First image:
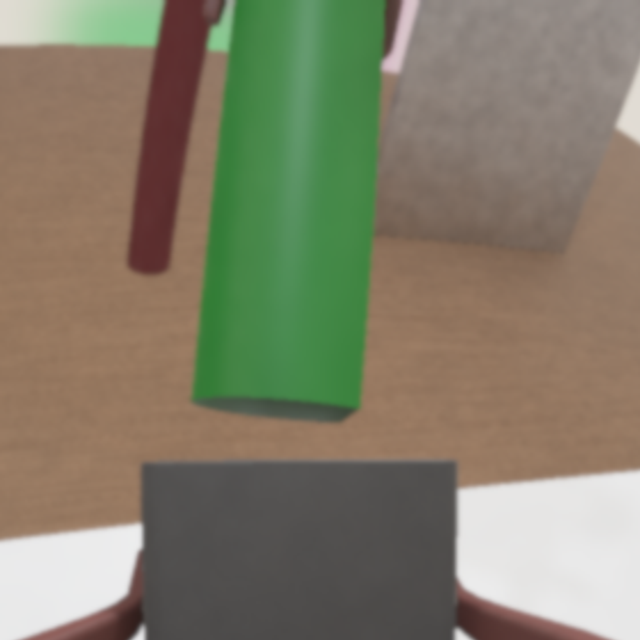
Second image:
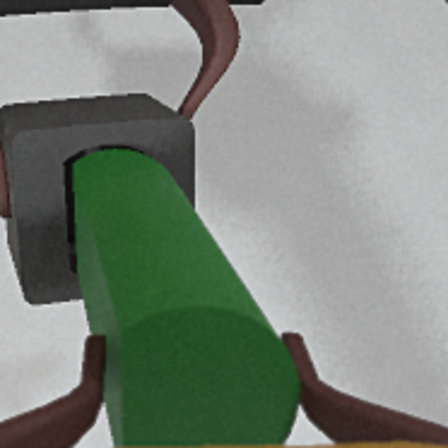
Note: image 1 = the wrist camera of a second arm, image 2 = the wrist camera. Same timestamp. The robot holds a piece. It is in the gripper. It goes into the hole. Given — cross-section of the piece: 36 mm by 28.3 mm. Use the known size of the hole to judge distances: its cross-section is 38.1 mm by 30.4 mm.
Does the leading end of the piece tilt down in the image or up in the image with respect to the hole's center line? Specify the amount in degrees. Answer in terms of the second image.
up, 1 degree
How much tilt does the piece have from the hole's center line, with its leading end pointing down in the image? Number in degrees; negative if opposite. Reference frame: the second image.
-1
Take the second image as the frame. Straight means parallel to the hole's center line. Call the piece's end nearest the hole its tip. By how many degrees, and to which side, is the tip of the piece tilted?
6° to the right
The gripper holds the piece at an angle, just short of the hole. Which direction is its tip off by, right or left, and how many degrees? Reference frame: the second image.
Right, 6 degrees
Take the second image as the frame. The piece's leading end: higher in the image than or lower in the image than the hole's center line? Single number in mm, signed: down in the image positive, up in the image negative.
-1.9
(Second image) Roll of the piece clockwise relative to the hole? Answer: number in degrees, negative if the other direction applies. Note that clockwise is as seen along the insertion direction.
1
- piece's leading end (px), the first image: (291, 411)
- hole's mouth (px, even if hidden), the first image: (291, 462)
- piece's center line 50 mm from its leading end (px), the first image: (313, 152)
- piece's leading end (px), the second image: (114, 216)
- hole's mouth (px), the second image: (108, 213)
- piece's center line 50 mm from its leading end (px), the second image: (143, 292)
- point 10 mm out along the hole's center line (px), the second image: (116, 224)
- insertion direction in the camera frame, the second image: [-0.23, -0.44, 0.87]
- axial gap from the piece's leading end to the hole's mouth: 9.1 mm
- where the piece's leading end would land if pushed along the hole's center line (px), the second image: (107, 206)
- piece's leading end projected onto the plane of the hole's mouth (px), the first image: (292, 462)
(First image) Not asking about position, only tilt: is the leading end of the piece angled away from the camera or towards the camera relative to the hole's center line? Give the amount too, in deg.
towards, 1 degree
